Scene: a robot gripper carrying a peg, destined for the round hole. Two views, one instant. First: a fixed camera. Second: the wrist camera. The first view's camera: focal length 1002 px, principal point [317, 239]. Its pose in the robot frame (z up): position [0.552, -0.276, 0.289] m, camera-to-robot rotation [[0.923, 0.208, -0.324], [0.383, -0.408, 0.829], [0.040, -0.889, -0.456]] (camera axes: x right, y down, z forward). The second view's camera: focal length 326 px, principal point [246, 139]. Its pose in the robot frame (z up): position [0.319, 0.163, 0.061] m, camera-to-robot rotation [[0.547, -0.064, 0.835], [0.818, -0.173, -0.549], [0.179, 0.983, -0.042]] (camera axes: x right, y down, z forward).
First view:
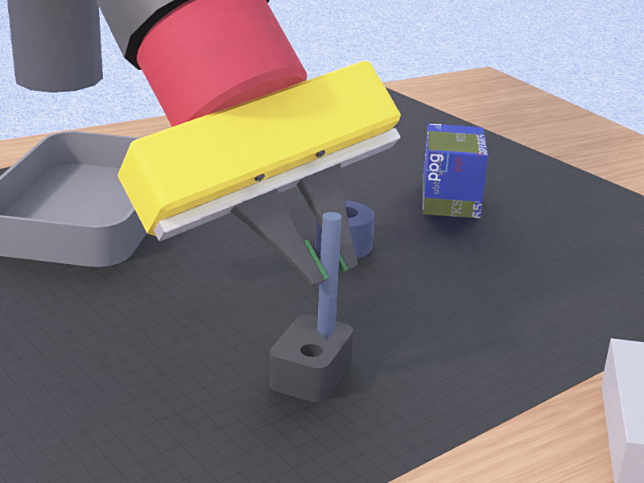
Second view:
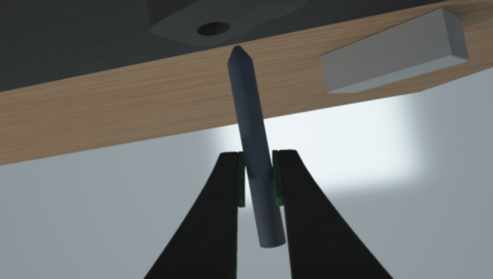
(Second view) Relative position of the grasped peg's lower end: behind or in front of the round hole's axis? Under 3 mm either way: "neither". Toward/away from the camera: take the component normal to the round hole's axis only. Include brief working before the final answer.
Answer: The second view: tip at [236, 46], round hole at [213, 29]
The first view: tip at [325, 338], round hole at [311, 350]
Let g be the gap along the axis, d the offset away from the second view's camera, and s the offset to the right in the second view
s ≈ 6.5 mm
In the second view it looks 6.6 mm out along the axis: 0.93 g + 0.37 d - 0.01 s = 6.6
In the first view it looks 6.3 mm out along the axis: 0.83 g - 0.45 d + 0.31 s = 6.3
Solving: g = 6.3 mm, d = 2.1 mm
=> neither
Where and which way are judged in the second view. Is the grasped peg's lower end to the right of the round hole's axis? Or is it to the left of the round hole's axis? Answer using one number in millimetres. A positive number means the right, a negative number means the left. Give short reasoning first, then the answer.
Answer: Tip at [236, 46], round hole at [213, 29]
Gap along the axis ≈ 6.3 mm
Pushed straight in, it lands at [233, 28]
Its miss has a component of 19.7 px to the right
Scale that way ≈ 3.05 px/mm
Offset = 19.7 / 3.05 = 6.5 mm
=> 6.5
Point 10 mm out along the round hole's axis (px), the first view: [312, 332]
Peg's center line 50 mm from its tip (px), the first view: [330, 246]
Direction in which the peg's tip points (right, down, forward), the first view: [-0.04, 0.89, 0.46]
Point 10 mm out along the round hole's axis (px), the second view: [219, 59]
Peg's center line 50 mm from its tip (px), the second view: [264, 196]
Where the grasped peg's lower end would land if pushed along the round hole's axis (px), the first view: [325, 348]
